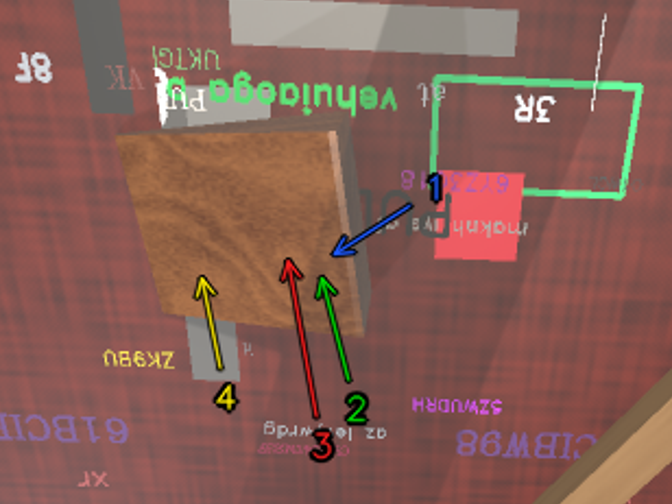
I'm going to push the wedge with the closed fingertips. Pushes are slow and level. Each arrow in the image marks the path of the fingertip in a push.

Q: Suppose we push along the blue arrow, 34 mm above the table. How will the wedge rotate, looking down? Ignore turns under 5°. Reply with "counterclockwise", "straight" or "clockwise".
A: clockwise
